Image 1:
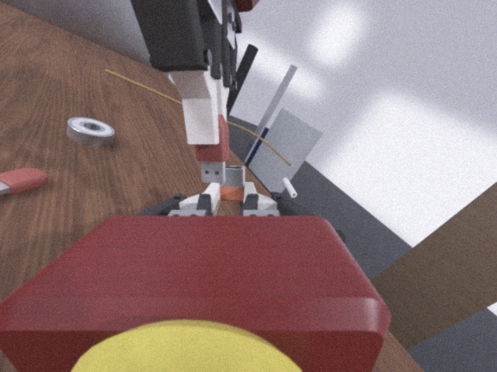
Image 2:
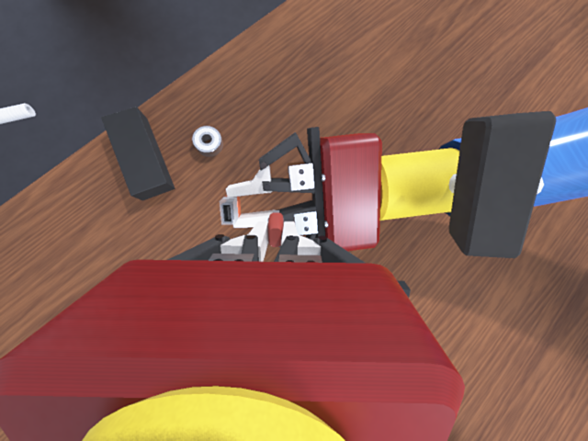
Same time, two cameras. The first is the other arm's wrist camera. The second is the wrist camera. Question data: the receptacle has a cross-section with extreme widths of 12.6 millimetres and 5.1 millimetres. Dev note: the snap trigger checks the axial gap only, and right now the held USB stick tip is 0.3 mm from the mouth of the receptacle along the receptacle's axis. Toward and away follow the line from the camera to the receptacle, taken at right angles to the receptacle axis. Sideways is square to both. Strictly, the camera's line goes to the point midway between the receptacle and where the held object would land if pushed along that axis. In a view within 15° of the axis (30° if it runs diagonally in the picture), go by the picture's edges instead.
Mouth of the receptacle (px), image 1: (232, 167)
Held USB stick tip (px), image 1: (213, 181)
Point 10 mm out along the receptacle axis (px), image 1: (231, 153)
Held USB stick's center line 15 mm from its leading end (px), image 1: (212, 153)
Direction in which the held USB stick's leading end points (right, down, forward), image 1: [-0.02, 0.93, 0.37]
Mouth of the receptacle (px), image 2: (227, 213)
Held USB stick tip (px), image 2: (276, 218)
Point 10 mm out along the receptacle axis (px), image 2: (223, 218)
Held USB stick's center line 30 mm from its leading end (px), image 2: (275, 235)
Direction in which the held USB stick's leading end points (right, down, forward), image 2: [-0.06, -0.33, 0.94]
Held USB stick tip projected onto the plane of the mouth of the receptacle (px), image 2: (276, 218)
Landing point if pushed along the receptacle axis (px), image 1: (213, 182)
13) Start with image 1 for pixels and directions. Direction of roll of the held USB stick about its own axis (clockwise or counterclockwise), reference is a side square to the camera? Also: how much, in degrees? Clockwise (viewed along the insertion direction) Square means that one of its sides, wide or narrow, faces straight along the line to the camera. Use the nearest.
Clockwise, 17 deg
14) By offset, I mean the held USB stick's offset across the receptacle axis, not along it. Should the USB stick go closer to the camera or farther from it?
Farther
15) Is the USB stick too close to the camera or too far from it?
Too close
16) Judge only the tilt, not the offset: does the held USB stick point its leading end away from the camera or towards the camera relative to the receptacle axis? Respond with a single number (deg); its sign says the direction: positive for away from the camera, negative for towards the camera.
+3
